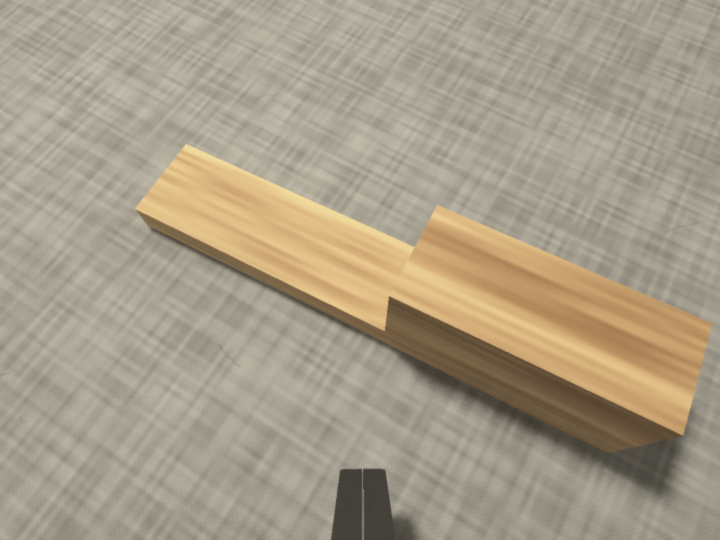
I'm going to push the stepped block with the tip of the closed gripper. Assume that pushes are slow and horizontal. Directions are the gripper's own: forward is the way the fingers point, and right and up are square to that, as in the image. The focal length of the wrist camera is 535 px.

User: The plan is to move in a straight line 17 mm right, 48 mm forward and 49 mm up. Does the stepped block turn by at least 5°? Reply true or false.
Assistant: true
